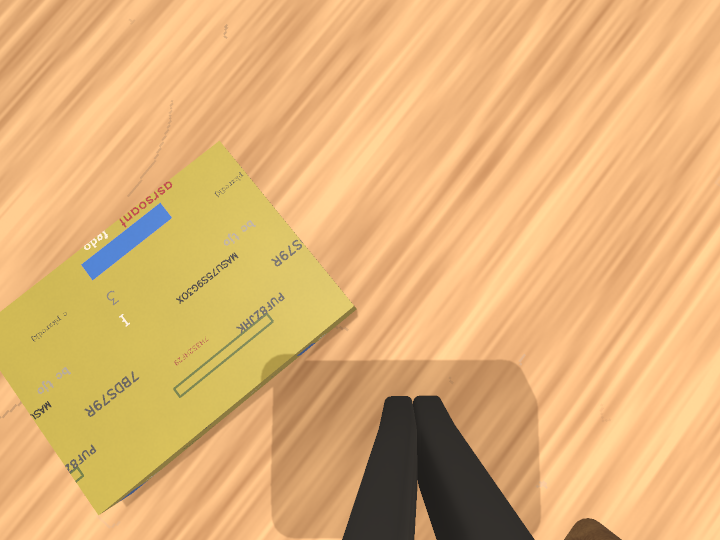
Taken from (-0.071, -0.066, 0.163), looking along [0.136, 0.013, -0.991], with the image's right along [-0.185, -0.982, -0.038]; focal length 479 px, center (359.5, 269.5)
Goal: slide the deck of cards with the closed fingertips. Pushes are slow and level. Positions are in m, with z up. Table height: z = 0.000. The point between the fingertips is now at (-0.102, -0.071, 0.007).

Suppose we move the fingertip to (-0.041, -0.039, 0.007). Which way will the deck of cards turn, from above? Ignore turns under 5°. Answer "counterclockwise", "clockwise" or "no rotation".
counterclockwise
